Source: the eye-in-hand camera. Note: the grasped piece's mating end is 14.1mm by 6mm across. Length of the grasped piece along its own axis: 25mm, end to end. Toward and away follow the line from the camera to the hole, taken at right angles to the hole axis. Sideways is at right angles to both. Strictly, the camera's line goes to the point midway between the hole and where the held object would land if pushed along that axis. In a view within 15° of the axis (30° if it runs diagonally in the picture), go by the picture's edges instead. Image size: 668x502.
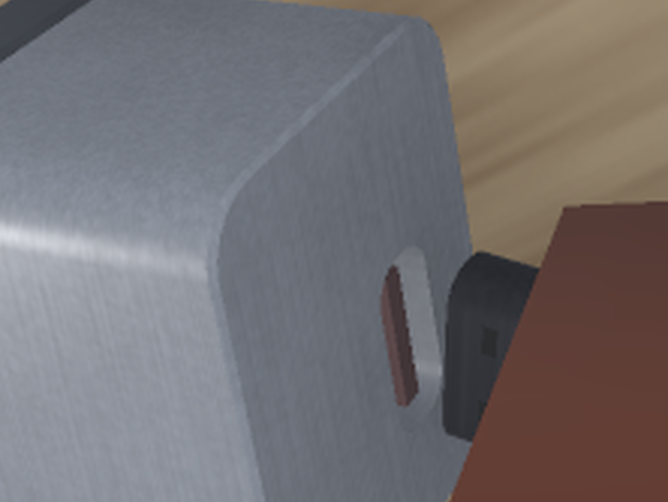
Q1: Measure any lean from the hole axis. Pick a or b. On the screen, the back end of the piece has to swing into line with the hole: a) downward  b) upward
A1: b
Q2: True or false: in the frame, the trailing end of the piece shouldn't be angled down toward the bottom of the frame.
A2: True
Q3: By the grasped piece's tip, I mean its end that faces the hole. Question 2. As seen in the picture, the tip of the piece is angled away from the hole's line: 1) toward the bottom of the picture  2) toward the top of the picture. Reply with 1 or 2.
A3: 2
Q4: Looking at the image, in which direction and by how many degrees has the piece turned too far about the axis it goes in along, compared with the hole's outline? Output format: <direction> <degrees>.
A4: clockwise 5
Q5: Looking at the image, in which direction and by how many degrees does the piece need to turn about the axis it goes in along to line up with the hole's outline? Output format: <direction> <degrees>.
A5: counterclockwise 5
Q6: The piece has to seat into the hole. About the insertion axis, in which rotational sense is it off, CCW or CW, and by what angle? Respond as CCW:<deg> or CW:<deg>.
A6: CW:5
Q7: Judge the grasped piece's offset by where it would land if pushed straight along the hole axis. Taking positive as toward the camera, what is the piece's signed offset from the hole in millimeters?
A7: +1 mm
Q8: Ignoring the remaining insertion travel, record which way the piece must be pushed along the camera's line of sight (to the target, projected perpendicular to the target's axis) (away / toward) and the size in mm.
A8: Away, 1 mm
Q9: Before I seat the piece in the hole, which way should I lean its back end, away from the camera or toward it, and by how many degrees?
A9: Toward the camera, by 5 degrees.
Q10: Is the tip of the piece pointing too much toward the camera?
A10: Yes
